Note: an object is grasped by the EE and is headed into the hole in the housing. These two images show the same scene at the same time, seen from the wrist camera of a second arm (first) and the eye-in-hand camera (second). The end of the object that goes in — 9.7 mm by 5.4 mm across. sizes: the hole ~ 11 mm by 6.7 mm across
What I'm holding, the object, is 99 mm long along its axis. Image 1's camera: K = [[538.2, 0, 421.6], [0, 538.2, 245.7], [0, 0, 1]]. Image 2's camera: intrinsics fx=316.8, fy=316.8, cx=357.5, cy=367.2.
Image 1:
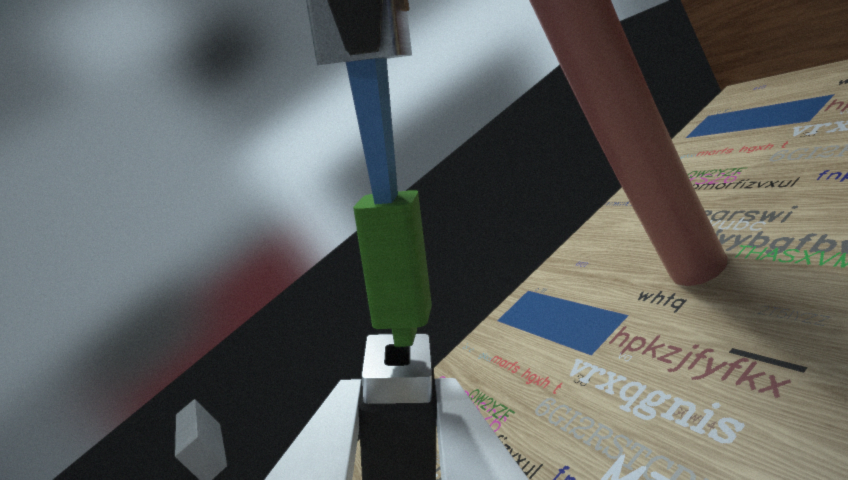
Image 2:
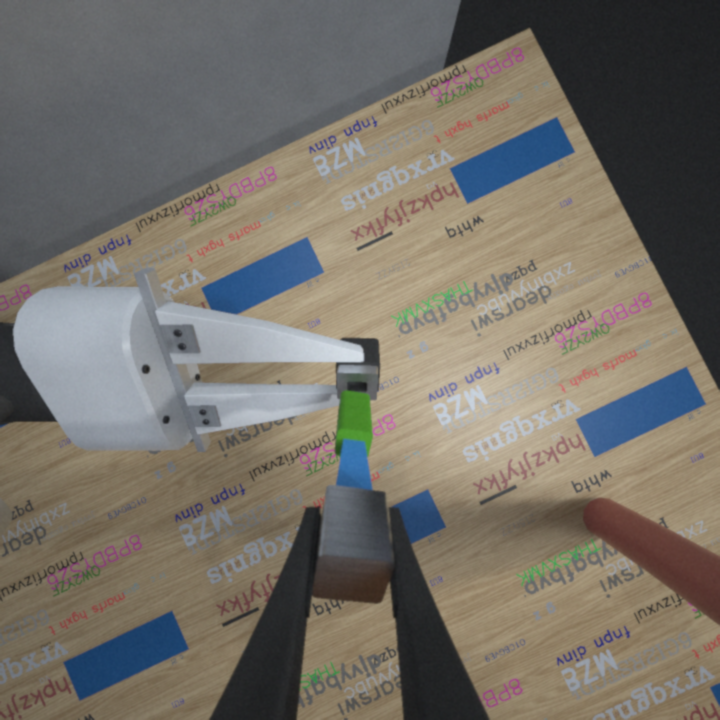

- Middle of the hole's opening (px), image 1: (397, 354)
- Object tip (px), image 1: (406, 338)
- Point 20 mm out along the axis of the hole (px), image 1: (396, 291)
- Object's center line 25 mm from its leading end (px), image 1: (394, 255)
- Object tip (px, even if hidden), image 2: (353, 397)
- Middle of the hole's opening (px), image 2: (357, 387)
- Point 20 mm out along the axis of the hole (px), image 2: (355, 409)
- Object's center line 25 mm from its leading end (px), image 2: (353, 423)
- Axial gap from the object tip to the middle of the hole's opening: 6.2 mm
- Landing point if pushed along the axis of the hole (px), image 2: (354, 390)
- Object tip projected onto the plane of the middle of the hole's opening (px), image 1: (406, 357)
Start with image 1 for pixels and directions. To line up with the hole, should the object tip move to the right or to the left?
Left
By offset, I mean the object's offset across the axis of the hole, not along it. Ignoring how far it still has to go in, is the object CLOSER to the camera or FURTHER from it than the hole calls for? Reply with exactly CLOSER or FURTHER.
CLOSER
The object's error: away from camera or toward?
Toward the camera.
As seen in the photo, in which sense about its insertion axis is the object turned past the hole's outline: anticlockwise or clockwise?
clockwise
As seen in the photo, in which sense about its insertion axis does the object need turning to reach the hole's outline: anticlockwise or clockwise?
anticlockwise
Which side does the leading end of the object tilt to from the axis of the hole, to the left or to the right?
Right
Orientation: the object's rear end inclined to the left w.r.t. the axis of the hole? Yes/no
Yes
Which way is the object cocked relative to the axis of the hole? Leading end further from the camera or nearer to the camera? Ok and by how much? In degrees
Nearer, 2 degrees
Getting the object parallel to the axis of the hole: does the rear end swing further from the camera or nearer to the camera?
Nearer
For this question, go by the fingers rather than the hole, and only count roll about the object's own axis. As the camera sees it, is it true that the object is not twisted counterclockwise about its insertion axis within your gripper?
Yes
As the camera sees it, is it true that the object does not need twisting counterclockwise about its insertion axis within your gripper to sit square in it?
No
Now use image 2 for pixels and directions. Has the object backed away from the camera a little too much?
Yes
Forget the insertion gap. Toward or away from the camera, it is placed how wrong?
Too far away from the camera
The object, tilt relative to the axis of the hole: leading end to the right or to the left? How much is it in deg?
Left, 2 degrees
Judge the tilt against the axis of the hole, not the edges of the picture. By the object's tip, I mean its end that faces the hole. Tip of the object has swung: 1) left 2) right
1
